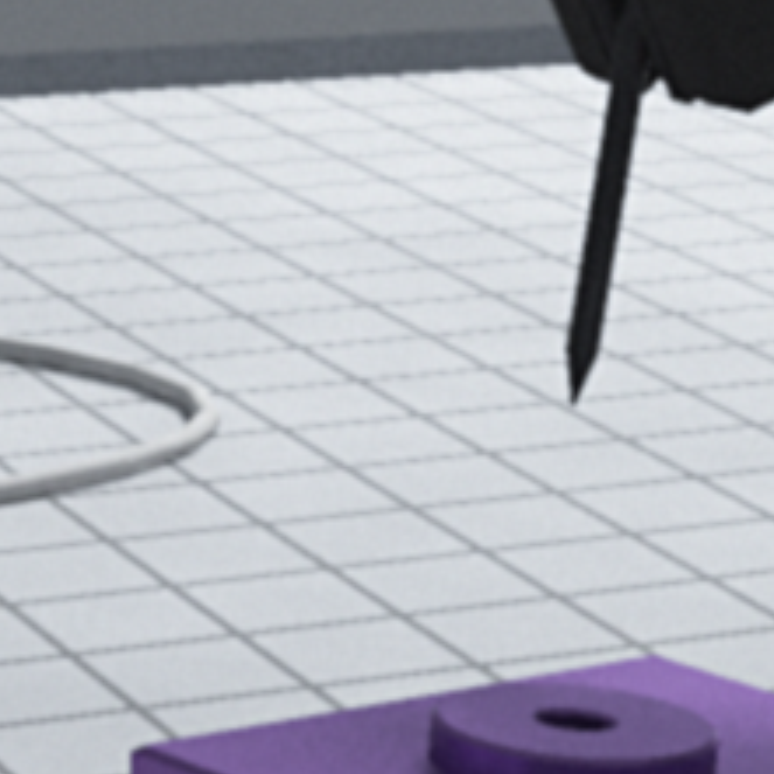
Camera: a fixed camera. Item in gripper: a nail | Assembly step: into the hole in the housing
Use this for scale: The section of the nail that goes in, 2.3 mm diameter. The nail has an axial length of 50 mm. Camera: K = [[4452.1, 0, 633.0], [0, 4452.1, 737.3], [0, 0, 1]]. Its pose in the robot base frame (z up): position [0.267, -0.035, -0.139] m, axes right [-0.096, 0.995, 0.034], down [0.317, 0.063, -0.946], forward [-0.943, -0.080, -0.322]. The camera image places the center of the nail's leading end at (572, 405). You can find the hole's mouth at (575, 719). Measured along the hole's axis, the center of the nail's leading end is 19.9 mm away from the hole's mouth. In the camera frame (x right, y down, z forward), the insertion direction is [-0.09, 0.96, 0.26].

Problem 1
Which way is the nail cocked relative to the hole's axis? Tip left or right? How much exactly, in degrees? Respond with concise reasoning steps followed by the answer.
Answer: Tip at (572, 405)
20 mm back along its center line: (626, 91)
If it were straight, that would be at (600, 90)
The difference has a component of 25.1 px right
At about 16.03 px/mm, that's 25.1 / 16.03 = 1.6 mm
Its rear end leans asin(1.6 / 20) = 5° that way, so its tip points left
Answer: 5 degrees left

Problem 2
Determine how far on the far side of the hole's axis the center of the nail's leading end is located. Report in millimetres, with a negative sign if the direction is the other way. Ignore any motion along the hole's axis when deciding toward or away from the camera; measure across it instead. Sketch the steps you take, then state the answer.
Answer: Tip at (572, 405), hole at (575, 719)
Gap along the axis ≈ 19.9 mm
Pushed straight in, it lands at (546, 707)
Its miss has a component of 9.4 px away from the camera
Scale that way ≈ 4.04 px/mm
Offset = 9.4 / 4.04 = 2.3 mm
Answer: 2.3

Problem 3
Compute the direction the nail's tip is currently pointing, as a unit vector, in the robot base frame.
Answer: [0.15, -0.12, -0.98]

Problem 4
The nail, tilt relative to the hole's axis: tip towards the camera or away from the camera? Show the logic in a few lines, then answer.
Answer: If it were straight, the nail would be seen about 79° from end-on
It's seen about 84° from end-on
Its rear end leans 84 - 79 = 5° away from the camera, so its tip points towards the camera
Answer: Towards

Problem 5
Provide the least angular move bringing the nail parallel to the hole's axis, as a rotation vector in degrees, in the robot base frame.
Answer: [4, 5, 0]

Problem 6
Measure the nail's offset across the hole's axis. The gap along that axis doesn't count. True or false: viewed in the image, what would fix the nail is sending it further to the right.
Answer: True

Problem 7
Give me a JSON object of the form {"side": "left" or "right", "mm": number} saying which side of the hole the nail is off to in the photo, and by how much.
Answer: {"side": "left", "mm": 2.0}

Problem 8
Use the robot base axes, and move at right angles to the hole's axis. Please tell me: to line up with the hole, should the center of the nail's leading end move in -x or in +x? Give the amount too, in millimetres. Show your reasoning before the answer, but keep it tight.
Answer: Move right ≈ 2.0 mm, along [-0.08, 0.99, -0.06]
Move away from the camera ≈ -2.3 mm, along [-0.99, -0.09, -0.06]
x: 2.0 × -0.08 + -2.3 × -0.99 = 2.1 mm
Answer: 2.1 mm +x

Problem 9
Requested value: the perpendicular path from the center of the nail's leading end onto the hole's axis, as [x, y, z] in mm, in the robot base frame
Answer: [2.1, 2.2, 0.0]
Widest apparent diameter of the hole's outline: 77 px
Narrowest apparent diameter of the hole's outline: 20 px
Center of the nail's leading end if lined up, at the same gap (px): (603, 415)
